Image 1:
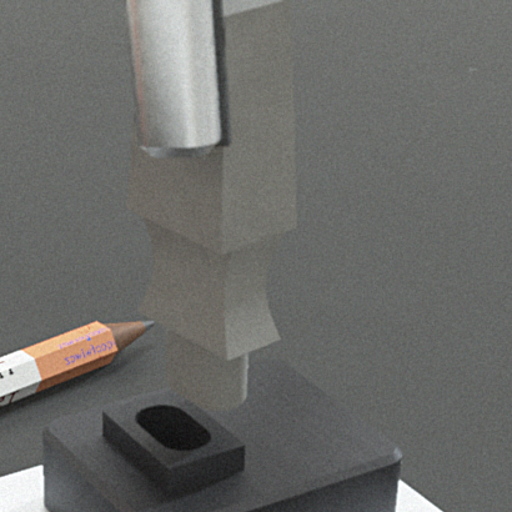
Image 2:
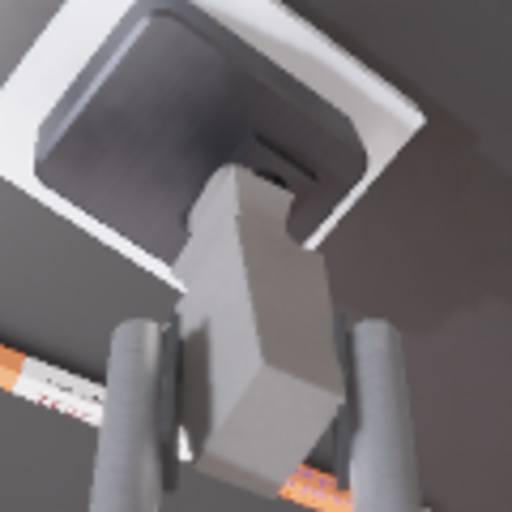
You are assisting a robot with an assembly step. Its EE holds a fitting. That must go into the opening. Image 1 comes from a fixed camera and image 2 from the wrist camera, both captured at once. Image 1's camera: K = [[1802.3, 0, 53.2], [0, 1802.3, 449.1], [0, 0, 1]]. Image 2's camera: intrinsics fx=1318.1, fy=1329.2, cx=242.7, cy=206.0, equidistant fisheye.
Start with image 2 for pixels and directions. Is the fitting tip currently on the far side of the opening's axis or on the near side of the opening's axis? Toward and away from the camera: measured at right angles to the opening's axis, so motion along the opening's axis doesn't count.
Near side

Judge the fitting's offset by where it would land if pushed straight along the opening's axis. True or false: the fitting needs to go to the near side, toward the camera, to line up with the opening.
False

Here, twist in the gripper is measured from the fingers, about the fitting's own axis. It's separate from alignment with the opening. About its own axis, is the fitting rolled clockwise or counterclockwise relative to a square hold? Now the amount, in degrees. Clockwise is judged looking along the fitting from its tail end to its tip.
30 deg clockwise

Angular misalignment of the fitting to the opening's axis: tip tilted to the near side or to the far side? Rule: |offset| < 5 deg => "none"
none

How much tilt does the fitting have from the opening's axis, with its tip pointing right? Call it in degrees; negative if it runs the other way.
+1

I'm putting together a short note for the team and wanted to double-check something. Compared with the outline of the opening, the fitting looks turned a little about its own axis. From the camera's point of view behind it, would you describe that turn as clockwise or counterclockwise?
Counterclockwise

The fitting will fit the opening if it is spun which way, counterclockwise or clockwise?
clockwise
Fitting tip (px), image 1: (205, 390)
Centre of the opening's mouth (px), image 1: (172, 427)
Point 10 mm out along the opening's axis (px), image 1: (174, 365)
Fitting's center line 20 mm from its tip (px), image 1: (209, 263)
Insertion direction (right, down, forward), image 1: [0.01, 0.85, 0.52]
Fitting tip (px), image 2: (224, 201)
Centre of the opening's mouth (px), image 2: (250, 207)
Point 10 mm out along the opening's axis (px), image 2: (258, 238)
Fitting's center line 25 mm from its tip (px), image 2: (240, 286)
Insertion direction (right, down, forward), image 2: [-0.11, -0.44, 0.89]
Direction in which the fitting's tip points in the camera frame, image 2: [-0.10, -0.45, 0.89]
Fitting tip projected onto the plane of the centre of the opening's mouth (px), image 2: (221, 189)
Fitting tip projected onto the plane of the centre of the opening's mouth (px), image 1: (204, 416)

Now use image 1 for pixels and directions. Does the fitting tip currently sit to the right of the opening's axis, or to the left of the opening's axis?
Right

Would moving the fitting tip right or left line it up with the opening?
Left
